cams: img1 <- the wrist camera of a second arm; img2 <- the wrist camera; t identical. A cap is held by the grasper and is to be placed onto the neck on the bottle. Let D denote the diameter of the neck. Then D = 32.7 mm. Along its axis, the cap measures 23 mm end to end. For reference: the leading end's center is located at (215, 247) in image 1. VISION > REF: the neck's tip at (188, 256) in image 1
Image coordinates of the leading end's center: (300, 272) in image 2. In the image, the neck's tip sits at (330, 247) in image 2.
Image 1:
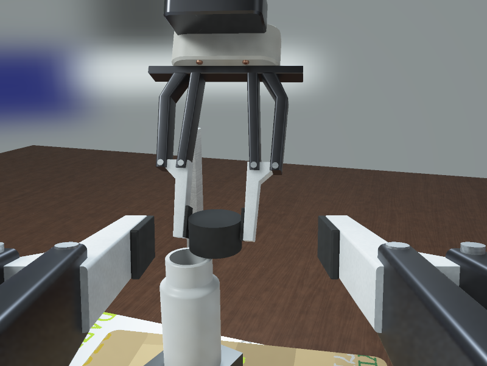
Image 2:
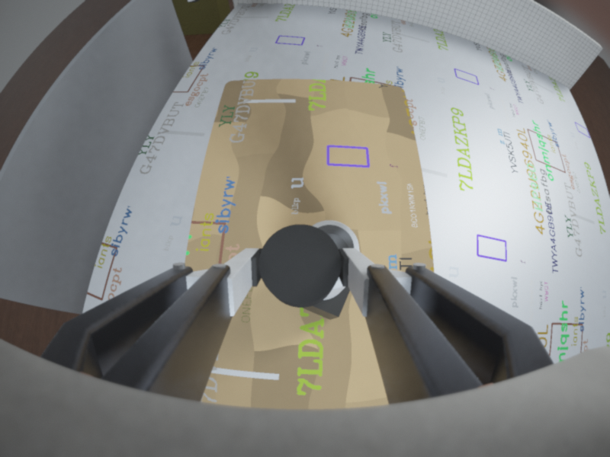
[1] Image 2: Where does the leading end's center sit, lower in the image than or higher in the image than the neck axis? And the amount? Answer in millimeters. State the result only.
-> 14 mm lower
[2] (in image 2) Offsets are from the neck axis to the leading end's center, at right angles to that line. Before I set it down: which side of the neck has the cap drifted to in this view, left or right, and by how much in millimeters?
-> Left, 16 millimeters
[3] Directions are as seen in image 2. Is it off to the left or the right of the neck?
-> left
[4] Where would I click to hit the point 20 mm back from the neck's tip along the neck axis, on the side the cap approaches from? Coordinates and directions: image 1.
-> (187, 229)
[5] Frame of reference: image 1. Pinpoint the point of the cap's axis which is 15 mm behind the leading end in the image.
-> (215, 228)
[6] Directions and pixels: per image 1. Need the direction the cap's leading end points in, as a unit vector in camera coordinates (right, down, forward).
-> [0.00, 0.96, 0.28]
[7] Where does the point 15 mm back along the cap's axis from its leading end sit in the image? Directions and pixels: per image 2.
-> (300, 266)
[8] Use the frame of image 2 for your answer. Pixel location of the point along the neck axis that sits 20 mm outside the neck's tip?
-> (333, 236)
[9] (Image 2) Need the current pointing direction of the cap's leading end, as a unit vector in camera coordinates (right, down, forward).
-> [0.01, 0.34, 0.94]
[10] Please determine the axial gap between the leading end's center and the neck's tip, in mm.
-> 1
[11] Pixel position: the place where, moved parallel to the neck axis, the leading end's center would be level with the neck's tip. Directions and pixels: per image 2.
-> (301, 272)
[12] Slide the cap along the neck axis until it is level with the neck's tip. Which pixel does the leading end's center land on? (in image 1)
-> (215, 249)
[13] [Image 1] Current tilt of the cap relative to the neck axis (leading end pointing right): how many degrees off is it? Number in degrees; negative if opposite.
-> 0
